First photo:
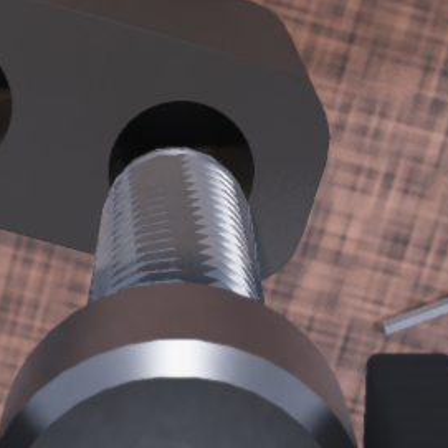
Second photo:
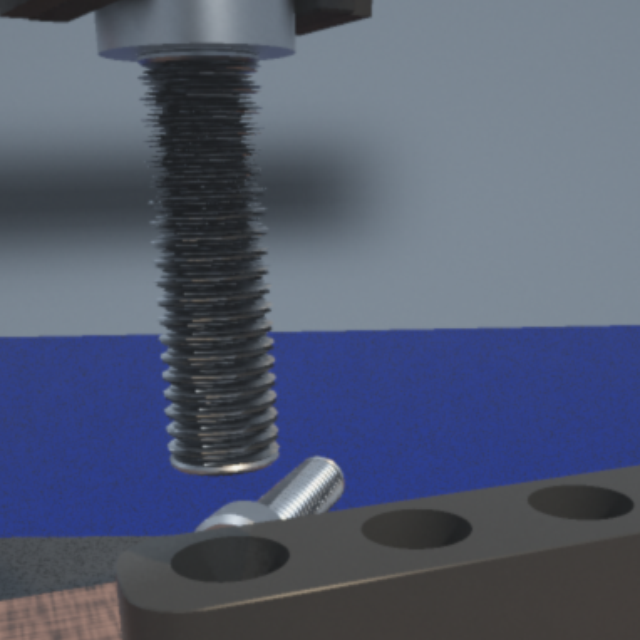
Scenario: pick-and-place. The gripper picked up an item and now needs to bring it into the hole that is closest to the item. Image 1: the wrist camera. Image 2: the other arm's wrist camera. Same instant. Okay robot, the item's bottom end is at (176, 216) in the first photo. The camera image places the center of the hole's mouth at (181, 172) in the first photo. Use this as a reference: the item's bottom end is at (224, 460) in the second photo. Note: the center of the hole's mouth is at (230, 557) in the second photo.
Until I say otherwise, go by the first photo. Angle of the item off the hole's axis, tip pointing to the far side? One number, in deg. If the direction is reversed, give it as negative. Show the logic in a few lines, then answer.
If it were straight, the item would be seen about 18° from end-on
It's seen about 18° from end-on
Its rear end leans 18 - 18 = 0°
Final answer: 0

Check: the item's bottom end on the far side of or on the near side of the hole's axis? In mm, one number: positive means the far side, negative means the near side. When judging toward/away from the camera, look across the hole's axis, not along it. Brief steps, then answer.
The first photo: tip at (176, 216), hole at (181, 172)
The second photo: tip at (224, 460), hole at (230, 557)
Let g be the gap along the axis, d the offset away from the first photo's camera, and s the offset to the right in the first photo
s ≈ -0.7 mm
In the first photo it looks 5.9 mm out along the axis: 0.27 g + 0.96 d + 0.01 s = 5.9
In the second photo it looks 17.3 mm out along the axis: 0.92 g + 0.34 d - 0.18 s = 17.3
Solving: g = 18.3 mm, d = 1.0 mm
Final answer: 1.0

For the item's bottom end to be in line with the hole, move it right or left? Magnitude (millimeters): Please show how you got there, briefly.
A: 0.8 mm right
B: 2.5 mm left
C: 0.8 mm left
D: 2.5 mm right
Tip at (176, 216), hole at (181, 172)
Gap along the axis ≈ 18.2 mm
Pushed straight in, it lands at (176, 179)
Its miss has a component of 5.1 px left
Scale that way ≈ 6.78 px/mm
Offset = 5.1 / 6.78 = 0.8 mm
Final answer: A

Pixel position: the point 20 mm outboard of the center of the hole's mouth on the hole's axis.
(181, 212)

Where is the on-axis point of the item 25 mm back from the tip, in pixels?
(176, 281)

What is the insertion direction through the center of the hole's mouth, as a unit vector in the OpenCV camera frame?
[-0.01, -0.19, 0.98]

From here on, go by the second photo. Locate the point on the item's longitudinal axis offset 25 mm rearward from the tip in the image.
(215, 320)

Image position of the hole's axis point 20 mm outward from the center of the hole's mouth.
(223, 452)

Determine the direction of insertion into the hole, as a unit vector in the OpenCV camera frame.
[0.02, 0.96, 0.28]

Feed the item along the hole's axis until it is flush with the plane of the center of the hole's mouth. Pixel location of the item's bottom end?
(231, 555)

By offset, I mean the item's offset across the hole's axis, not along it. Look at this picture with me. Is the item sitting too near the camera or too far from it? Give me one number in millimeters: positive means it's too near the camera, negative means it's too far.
-1.3 mm

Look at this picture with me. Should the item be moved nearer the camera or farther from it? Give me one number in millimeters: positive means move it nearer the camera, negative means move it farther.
+1.3 mm
